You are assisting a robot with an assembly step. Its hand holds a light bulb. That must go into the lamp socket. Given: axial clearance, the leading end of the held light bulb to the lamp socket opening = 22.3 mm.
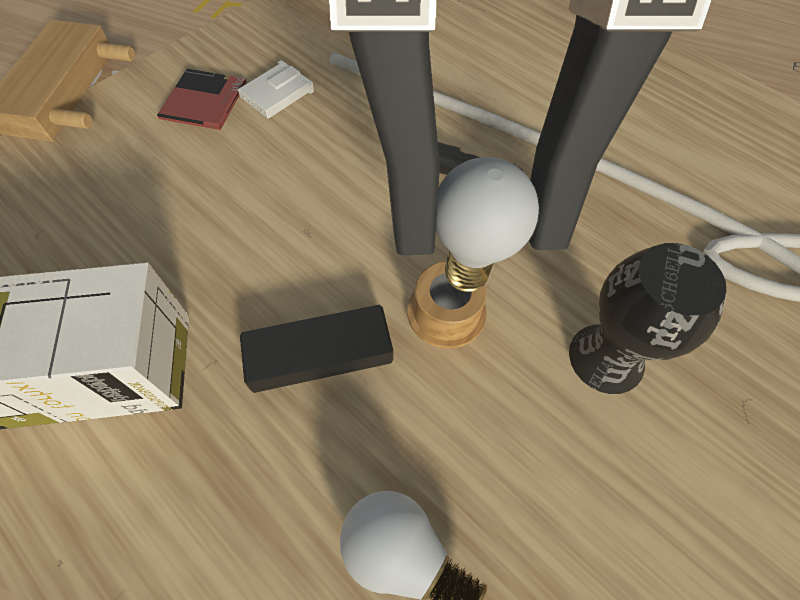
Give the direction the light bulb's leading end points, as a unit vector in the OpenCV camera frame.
[-0.05, 0.50, 0.87]
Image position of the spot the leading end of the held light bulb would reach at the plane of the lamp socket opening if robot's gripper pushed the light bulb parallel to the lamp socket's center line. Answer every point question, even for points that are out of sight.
(457, 312)
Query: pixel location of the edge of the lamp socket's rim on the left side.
(430, 286)
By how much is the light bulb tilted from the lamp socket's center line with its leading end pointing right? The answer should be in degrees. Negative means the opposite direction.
-2
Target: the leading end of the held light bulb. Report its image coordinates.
(466, 273)
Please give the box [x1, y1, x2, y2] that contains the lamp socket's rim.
[429, 272, 471, 309]
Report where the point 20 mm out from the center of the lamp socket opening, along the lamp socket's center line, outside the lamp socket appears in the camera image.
(457, 255)
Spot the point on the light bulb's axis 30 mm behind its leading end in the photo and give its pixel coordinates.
(488, 200)
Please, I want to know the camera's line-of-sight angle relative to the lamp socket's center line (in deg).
30°
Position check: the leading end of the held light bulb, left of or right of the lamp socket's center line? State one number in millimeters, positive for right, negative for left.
3
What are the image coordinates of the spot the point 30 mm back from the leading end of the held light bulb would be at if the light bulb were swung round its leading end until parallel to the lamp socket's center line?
(482, 202)
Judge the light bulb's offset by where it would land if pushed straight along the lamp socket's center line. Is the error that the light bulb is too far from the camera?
No
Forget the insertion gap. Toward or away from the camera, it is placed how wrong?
Too much toward the camera
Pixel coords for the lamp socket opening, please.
(450, 290)
